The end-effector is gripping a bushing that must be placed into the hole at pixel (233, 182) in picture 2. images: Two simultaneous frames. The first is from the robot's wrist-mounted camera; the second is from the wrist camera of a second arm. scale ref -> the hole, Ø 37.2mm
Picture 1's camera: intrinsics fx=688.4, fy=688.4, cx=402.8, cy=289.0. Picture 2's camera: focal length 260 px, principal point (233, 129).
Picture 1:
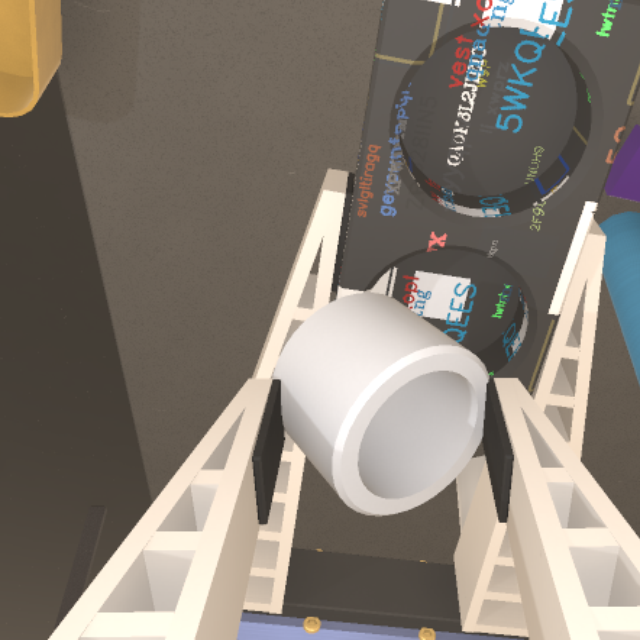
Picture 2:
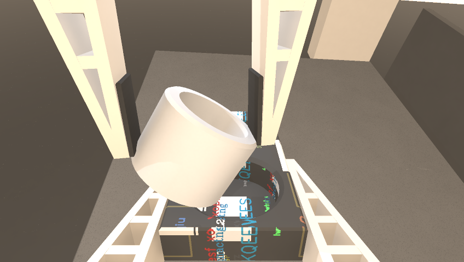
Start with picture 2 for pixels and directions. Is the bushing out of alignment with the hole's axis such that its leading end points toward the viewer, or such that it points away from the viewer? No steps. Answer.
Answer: toward

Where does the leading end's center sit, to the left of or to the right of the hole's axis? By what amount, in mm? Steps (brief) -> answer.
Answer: Leading end at (179, 170), hole at (233, 182)
Gap along the axis ≈ 11.1 mm
Pushed straight in, it lands at (182, 194)
Its miss has a component of 52.2 px to the left
Scale that way ≈ 2.52 px/mm
Offset = 52.2 / 2.52 = 20.7 mm
Final answer: 20.7 mm left

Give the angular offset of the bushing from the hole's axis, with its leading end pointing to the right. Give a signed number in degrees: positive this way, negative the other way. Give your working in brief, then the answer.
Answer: Leading end at (179, 170)
20 mm back along its center line: (206, 126)
If it were straight, that would be at (173, 121)
The difference has a component of 32.5 px to the right
At about 2.99 px/mm, that's 32.5 / 2.99 = 10.9 mm
Its back end leans asin(10.9 / 20) = 33° that way, so its leading end points to the left
Final answer: -33

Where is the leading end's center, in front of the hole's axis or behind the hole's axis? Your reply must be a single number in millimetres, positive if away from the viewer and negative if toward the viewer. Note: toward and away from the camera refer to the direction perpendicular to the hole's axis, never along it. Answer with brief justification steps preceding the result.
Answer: Picture 2: leading end at (179, 170), hole at (233, 182)
Picture 1: leading end at (349, 371), hole at (445, 328)
Let g be the gap along the axis, d the offset away from picture 2's camera, and s the offset to the right in picture 2
s ≈ -20.7 mm
In picture 2 it looks 4.1 mm out along the axis: 0.77 g + 0.63 d + 0.08 s = 4.1
In picture 1 it looks 6.3 mm out along the axis: 0.55 g - 0.82 d + 0.17 s = 6.3
Solving: g = 11.2 mm, d = -4.5 mm
Final answer: -4.5

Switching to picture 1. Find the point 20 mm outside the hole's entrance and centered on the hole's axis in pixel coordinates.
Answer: (453, 383)

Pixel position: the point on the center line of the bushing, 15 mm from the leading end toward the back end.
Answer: (389, 407)

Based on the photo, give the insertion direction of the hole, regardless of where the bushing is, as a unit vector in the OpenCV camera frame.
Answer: [-0.02, -0.49, 0.87]

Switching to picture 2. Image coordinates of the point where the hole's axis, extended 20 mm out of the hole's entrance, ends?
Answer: (233, 140)

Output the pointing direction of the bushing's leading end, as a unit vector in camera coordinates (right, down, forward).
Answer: [-0.53, 0.80, 0.27]

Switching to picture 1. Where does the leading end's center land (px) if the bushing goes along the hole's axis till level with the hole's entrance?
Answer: (352, 341)
